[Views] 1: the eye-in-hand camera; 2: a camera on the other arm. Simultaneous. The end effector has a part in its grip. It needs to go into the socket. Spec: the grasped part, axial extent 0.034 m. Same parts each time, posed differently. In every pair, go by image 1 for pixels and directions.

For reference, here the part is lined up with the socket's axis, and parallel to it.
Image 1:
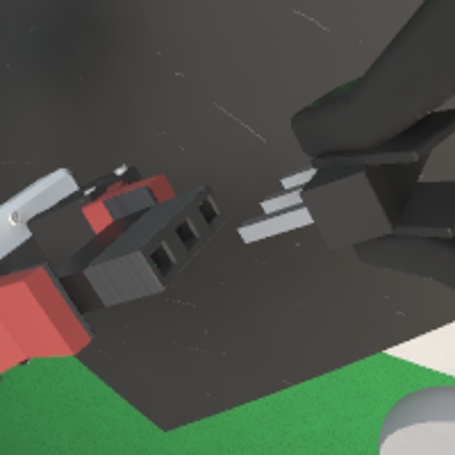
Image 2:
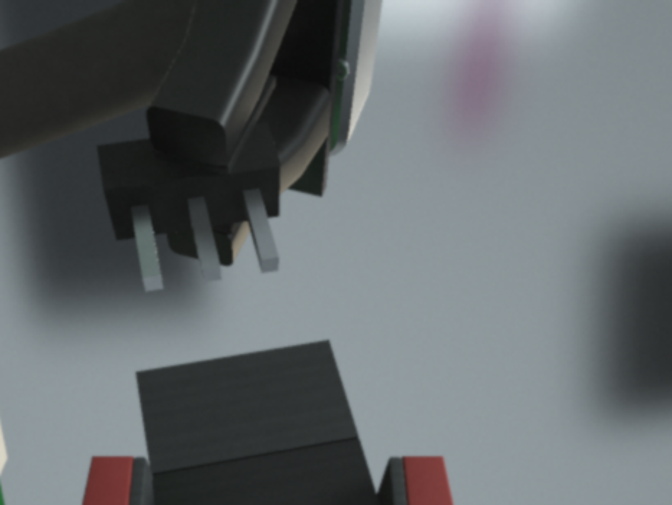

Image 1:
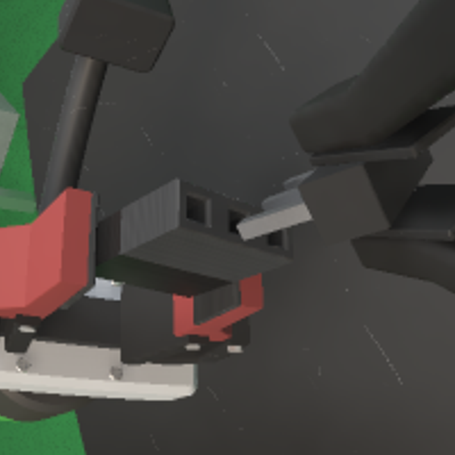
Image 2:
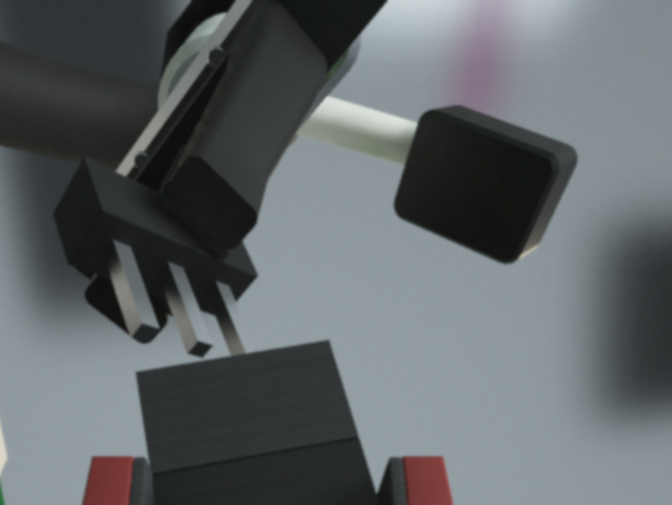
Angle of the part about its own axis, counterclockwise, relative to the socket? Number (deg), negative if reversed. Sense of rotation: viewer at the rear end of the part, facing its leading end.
41.3
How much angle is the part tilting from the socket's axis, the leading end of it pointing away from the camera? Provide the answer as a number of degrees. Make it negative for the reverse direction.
-6.4
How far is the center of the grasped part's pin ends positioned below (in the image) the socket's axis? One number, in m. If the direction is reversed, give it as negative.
-0.0005
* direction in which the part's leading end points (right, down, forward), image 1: [-0.84, 0.27, 0.47]
